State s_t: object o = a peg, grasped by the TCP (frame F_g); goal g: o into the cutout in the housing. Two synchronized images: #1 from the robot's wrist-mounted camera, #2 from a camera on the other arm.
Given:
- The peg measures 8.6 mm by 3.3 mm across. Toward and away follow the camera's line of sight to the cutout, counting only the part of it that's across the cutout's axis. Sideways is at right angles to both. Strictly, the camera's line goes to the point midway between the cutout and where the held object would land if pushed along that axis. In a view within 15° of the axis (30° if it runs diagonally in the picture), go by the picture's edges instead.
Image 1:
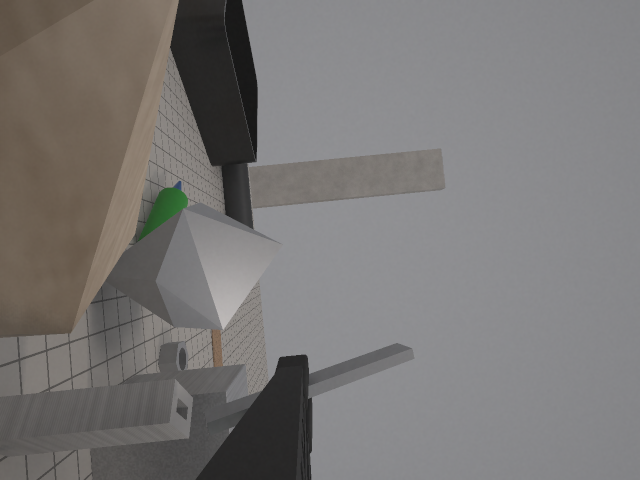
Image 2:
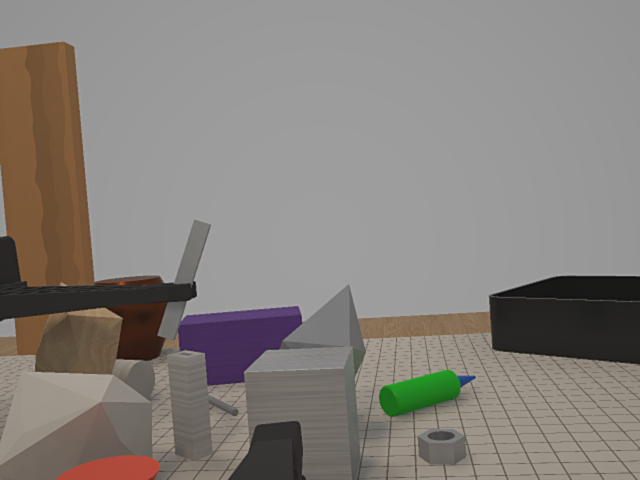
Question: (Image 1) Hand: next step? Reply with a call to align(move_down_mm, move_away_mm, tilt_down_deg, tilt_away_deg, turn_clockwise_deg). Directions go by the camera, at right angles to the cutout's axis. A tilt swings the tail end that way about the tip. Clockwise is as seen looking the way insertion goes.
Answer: align(-4.1, 8.4, 14, -17, 39)
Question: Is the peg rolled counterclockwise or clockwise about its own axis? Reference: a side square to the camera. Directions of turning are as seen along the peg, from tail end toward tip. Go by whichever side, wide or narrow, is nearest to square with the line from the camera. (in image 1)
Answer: Counterclockwise
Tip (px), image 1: (206, 423)
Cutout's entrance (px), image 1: (182, 409)
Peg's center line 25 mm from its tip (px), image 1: (295, 390)
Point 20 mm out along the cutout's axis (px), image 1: (252, 402)
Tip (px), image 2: (166, 337)
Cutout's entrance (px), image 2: (185, 354)
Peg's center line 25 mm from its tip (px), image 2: (180, 291)
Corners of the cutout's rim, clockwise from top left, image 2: (177, 354), (183, 352), (194, 354), (187, 355)
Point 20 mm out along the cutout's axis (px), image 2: (182, 315)
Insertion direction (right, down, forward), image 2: [0.07, 1.00, 0.04]
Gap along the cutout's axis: 9.1 mm
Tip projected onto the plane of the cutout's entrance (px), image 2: (167, 355)
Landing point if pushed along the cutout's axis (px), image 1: (171, 426)
